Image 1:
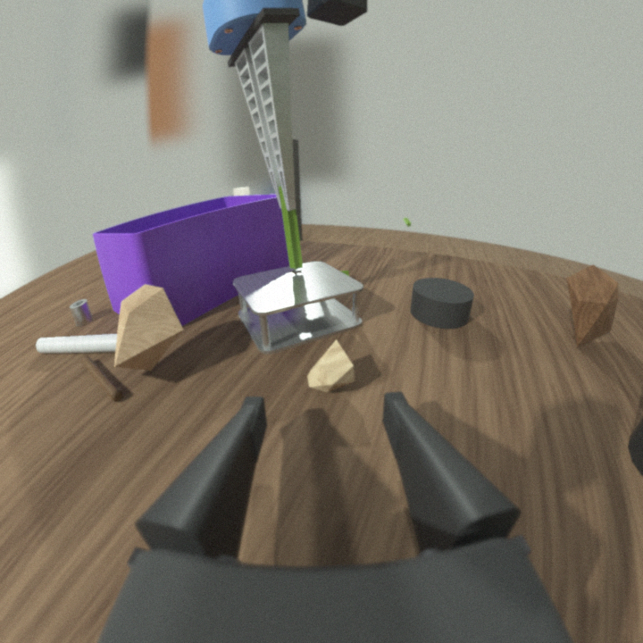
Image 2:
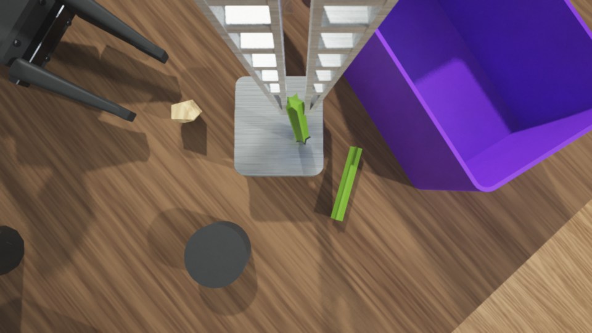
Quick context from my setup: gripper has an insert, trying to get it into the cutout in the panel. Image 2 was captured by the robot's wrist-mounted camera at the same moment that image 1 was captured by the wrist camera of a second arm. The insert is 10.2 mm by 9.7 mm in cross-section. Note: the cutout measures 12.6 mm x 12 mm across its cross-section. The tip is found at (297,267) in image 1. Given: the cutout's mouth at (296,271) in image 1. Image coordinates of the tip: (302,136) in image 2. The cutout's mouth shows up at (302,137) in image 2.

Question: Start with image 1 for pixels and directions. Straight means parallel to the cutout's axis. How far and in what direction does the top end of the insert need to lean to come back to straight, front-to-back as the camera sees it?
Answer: 7.2° away from the camera
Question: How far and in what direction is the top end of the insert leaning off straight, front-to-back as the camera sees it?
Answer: 7.2° toward the camera
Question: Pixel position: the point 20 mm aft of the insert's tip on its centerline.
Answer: (293,242)
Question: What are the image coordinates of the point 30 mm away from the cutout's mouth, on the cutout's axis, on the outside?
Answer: (294,233)
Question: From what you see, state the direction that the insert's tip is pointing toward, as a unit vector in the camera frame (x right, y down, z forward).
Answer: [0.08, 0.79, 0.61]
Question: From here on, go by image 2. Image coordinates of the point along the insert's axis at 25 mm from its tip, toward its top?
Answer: (299,125)
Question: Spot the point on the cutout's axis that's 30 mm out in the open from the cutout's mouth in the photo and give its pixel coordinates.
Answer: (303,128)
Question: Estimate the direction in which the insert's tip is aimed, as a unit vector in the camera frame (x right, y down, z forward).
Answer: [0.09, 0.18, 0.98]
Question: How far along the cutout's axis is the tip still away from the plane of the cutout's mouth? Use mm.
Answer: 4.1 mm
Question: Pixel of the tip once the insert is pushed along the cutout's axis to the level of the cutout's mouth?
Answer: (301,137)
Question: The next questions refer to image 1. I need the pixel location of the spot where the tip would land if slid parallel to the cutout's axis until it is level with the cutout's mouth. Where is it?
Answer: (297,272)
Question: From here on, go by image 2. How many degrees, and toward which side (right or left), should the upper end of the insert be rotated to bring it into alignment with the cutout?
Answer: 5.1° to the right
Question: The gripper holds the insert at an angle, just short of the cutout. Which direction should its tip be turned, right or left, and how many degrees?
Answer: Left, 5.1 degrees
